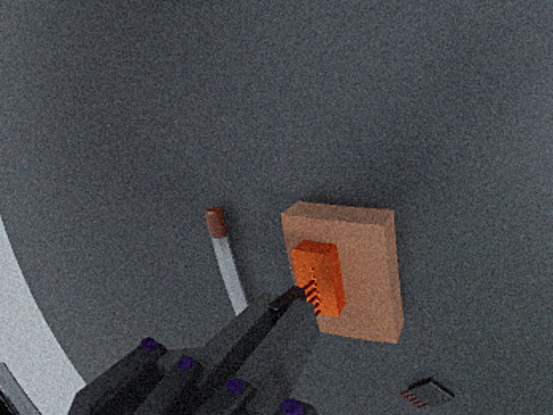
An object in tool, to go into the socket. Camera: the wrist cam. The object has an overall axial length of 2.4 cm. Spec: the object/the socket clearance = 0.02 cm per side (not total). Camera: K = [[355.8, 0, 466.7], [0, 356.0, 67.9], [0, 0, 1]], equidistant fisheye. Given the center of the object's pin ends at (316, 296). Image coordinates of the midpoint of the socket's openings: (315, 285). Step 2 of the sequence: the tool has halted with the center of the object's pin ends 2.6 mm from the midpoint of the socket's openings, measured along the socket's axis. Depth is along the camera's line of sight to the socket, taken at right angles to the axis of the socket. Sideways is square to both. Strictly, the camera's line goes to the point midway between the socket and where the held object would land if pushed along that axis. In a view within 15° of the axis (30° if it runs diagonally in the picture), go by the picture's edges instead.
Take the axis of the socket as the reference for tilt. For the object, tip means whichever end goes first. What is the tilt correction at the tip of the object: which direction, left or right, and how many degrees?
Left, 8°

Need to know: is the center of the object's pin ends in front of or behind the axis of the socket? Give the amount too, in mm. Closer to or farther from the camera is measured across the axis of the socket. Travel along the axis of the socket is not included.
2.0 mm behind

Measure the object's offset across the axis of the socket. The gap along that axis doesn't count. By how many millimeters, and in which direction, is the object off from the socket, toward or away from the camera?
2.0 mm away from the camera

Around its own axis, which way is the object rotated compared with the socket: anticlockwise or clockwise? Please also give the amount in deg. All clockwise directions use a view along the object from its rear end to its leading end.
0°

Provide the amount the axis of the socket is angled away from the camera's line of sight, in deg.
43

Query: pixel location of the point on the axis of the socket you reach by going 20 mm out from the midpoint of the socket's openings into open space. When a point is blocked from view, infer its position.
(292, 314)

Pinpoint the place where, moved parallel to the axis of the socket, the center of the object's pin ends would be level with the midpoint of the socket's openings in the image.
(319, 292)
